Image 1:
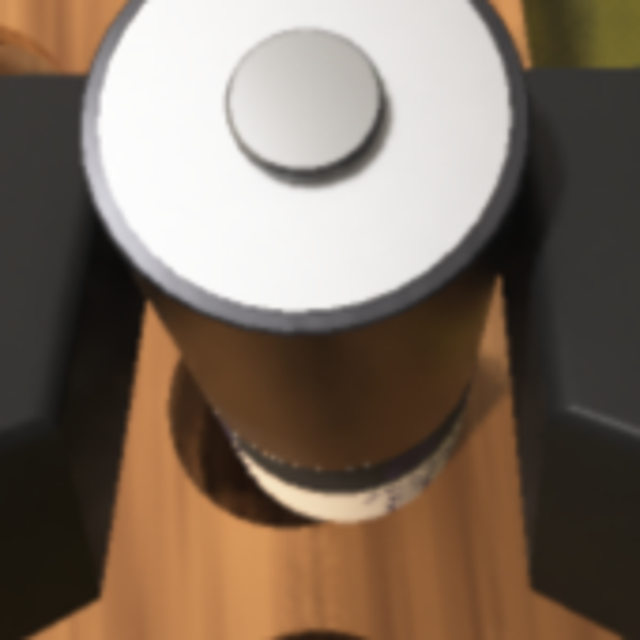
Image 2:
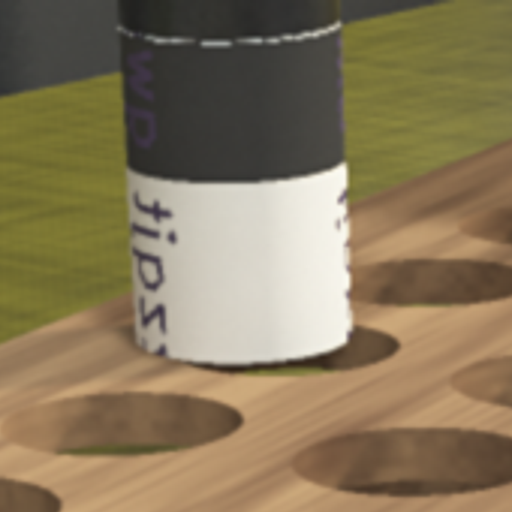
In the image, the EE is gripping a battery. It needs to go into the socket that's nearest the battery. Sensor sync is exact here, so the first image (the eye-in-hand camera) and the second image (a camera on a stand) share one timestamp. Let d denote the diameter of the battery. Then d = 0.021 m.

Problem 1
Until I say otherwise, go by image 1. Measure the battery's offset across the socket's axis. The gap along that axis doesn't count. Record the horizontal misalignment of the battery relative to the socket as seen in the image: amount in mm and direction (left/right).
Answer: 5.2 mm right
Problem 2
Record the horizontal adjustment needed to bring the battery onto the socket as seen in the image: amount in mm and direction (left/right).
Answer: 5.2 mm left
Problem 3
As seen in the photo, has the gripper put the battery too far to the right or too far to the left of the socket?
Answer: It has put it too far to the right.
